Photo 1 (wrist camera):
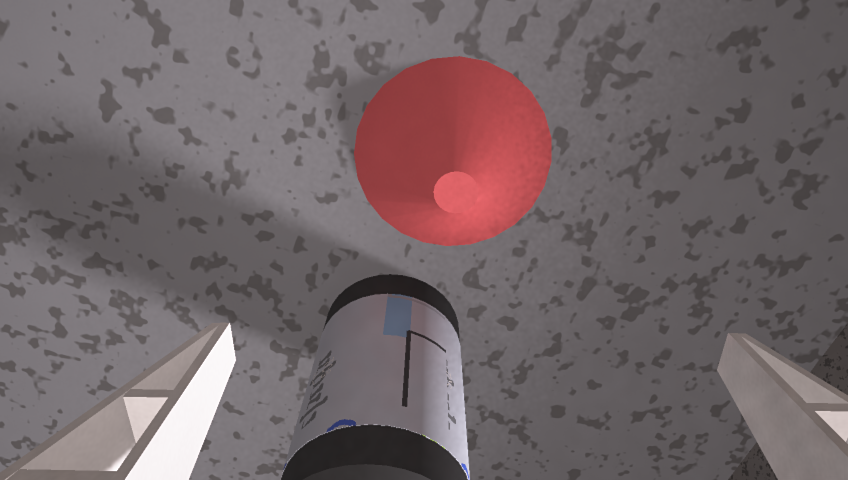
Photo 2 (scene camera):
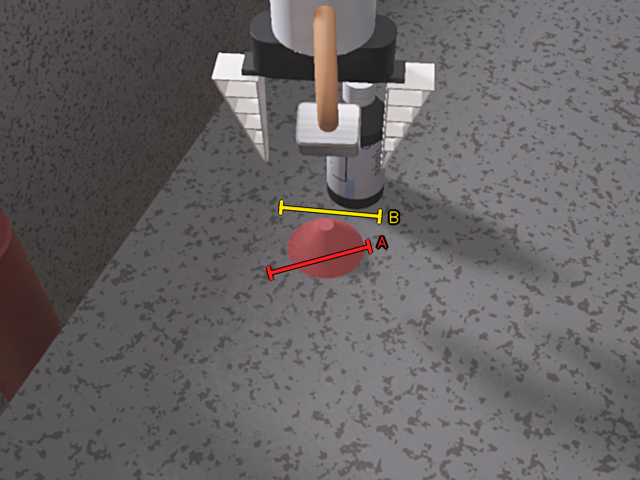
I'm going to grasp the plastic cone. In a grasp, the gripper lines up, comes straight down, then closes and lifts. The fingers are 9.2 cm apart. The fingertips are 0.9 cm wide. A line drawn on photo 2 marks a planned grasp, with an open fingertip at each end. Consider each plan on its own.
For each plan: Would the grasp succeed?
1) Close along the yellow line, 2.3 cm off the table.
No
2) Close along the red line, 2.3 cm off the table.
No
